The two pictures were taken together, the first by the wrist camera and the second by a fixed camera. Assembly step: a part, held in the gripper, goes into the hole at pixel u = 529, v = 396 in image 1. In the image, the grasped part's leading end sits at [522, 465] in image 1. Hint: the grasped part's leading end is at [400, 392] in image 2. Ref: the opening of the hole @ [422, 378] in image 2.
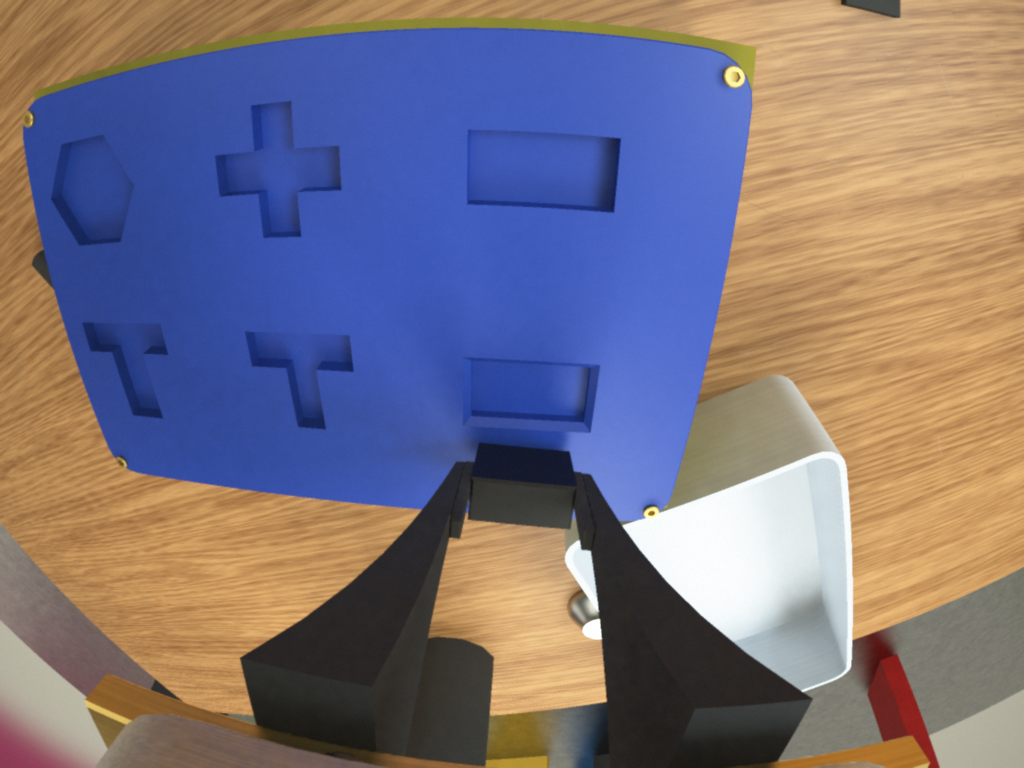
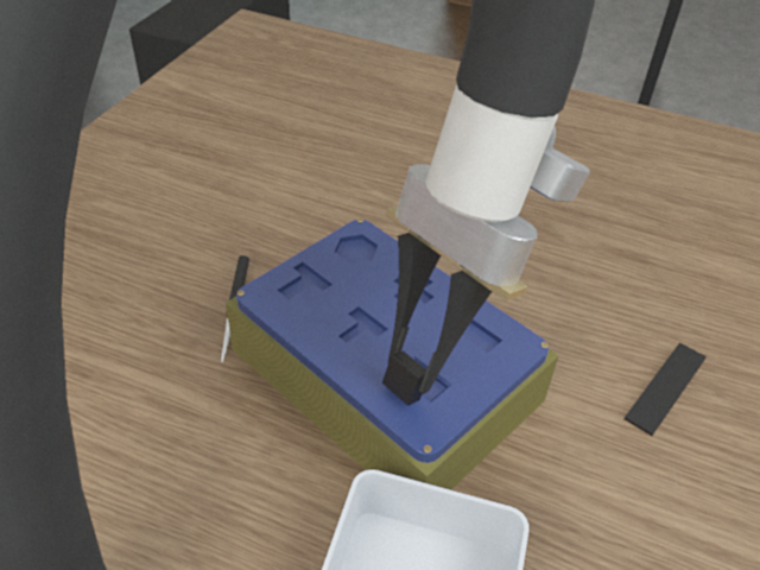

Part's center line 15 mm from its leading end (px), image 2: [406, 375]
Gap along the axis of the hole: 2.9 mm

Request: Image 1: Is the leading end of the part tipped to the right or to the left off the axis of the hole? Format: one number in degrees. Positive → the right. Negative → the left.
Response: -1
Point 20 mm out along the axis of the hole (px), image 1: [527, 443]
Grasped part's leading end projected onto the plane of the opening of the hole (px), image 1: [522, 458]
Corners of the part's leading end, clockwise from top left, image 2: [382, 384], [393, 379], [418, 400], [407, 406]

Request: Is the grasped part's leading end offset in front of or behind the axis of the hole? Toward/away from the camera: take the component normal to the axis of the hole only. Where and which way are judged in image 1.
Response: Behind

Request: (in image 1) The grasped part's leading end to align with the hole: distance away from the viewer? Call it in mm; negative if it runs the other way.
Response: -21.1
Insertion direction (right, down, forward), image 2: [-0.04, 0.71, 0.70]
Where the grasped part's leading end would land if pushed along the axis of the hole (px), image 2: [400, 395]
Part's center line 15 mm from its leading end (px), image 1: [521, 487]

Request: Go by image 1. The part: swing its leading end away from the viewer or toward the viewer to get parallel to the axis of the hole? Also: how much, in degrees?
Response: 17° toward

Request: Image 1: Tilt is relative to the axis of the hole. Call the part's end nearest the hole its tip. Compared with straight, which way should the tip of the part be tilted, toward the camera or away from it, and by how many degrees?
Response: Toward the camera, 17°
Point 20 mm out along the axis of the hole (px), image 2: [424, 359]
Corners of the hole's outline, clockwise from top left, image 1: [470, 364], [591, 371], [584, 426], [470, 420]

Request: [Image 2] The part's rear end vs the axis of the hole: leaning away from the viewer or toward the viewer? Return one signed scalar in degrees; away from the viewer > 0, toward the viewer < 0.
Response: 14
